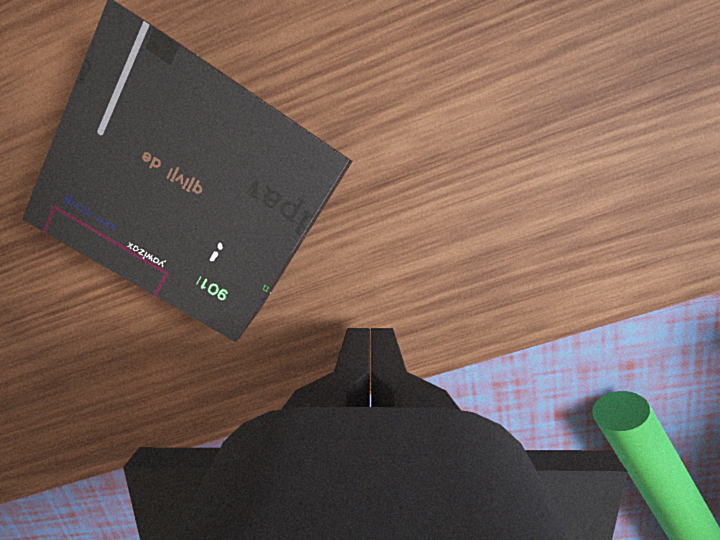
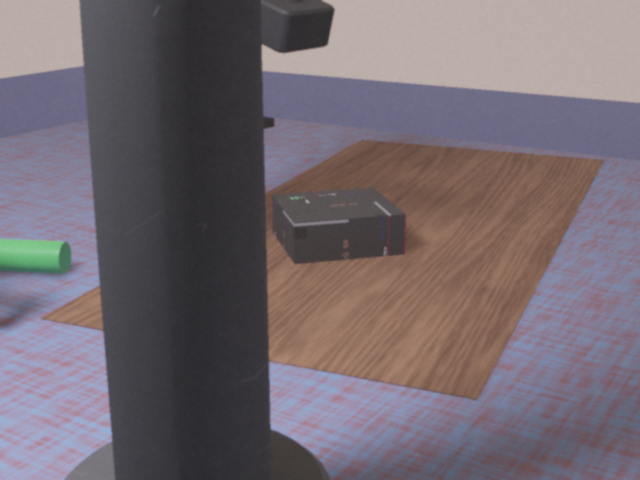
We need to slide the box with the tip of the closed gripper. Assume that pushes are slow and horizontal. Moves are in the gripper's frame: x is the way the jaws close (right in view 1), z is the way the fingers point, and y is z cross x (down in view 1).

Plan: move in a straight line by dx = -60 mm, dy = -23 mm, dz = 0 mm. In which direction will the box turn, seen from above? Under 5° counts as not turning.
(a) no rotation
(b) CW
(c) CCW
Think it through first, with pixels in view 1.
The push goes from (370, 358) to (187, 295).
In view 1, it goes mostly left.
The center of mass is at (200, 187). Projected to the push's height, it's at (193, 188).
The push's line passes below the center of mass.
Pushing left, below the center of mass, turns it clockwise.
Answer: b
